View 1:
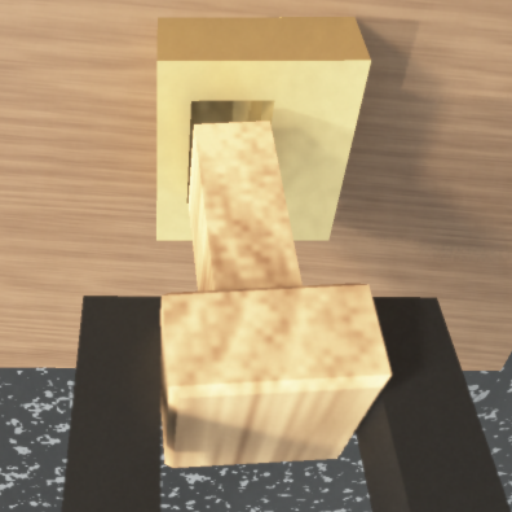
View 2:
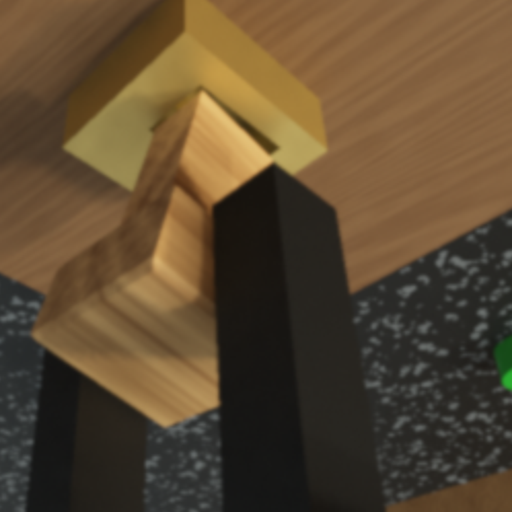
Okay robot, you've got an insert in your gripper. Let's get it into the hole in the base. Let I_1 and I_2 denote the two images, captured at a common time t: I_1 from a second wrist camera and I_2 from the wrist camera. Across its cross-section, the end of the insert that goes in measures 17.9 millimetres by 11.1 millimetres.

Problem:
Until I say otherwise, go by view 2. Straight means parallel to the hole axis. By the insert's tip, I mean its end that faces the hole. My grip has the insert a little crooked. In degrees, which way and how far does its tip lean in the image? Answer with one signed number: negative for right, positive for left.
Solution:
-10.9°

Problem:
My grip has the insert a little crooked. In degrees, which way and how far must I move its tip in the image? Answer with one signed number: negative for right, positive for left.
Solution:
10.9°

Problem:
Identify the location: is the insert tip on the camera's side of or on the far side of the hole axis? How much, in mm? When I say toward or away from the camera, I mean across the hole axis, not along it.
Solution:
0 mm

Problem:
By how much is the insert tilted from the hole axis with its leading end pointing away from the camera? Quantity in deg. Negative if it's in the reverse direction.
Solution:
5.8

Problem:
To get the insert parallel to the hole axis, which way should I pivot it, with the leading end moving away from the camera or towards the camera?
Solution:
towards
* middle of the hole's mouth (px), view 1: [227, 155]
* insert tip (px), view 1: [226, 165]
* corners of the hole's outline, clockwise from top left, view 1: [191, 100], [274, 100], [260, 203], [186, 203]
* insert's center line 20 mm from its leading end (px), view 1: [242, 270]
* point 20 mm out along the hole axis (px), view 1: [236, 238]
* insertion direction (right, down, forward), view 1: [0.02, -0.75, 0.66]
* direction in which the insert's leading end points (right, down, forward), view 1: [-0.06, -0.87, 0.49]
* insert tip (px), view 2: [216, 146]
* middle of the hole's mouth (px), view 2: [215, 139]
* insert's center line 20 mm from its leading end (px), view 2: [194, 228]
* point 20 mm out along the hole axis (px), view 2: [219, 228]
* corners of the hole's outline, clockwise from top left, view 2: [148, 129], [200, 84], [281, 147], [228, 186]
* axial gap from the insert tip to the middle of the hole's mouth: 2 mm
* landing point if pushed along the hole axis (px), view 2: [216, 136]
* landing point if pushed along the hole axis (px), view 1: [225, 156]
